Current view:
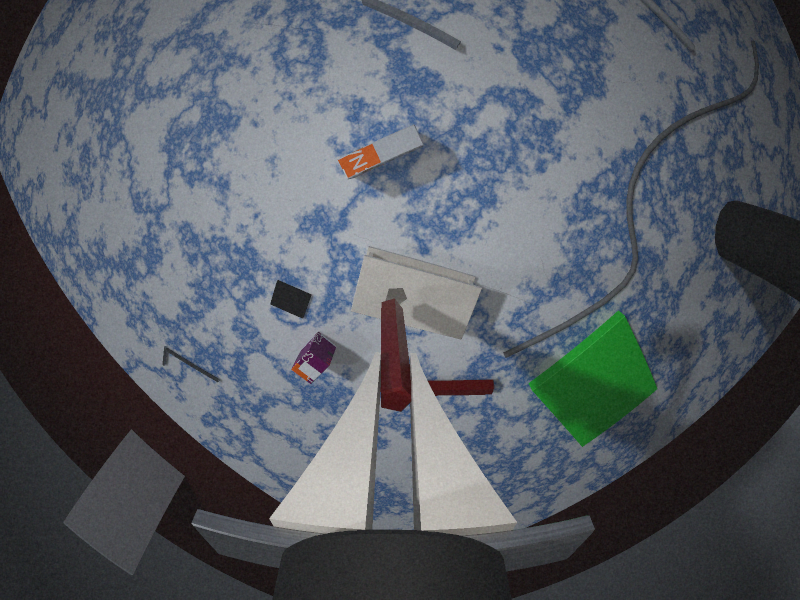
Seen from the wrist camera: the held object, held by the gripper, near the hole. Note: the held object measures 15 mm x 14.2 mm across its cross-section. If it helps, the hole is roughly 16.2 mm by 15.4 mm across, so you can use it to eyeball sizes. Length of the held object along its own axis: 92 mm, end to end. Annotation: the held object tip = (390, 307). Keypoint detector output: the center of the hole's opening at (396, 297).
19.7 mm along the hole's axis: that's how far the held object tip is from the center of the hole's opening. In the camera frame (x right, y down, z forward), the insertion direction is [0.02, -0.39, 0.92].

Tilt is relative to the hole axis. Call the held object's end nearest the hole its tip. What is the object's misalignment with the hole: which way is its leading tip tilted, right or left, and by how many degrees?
Left, 4 degrees
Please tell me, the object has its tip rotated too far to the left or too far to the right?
Too far to the left.
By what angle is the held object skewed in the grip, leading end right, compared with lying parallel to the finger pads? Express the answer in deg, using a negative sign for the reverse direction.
-3
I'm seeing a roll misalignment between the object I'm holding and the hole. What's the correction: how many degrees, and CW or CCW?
15° CW
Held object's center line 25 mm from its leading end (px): (391, 326)
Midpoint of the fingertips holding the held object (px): (395, 366)
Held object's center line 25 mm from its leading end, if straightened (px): (389, 325)
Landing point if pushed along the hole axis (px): (392, 296)
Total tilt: 4°
